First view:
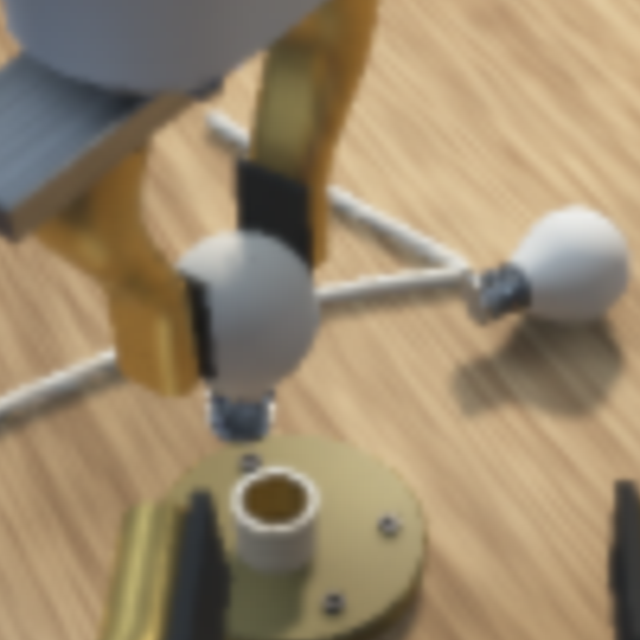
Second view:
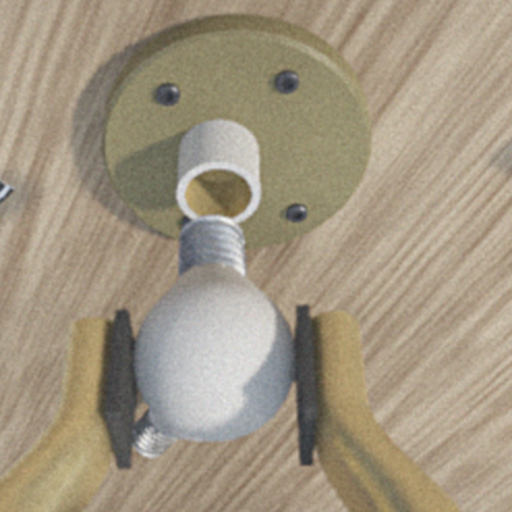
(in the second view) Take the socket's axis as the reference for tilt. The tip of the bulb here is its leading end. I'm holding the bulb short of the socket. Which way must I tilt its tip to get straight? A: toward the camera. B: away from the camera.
B
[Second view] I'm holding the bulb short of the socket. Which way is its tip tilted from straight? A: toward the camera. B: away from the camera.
A
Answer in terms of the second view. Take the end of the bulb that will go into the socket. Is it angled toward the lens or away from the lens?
Toward the lens
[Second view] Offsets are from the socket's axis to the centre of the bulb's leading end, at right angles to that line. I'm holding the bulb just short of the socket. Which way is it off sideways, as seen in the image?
Left.
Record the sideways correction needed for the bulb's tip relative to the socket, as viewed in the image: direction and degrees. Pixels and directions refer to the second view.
Right, 2°
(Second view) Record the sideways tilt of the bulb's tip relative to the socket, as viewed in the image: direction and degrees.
Left, 2°
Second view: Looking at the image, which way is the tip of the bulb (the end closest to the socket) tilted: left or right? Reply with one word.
left
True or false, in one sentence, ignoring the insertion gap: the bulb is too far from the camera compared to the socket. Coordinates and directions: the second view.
False, it is not too far from the camera.
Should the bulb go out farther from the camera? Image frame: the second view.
Yes
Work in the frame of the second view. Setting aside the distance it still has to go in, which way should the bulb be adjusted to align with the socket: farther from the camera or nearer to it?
Farther
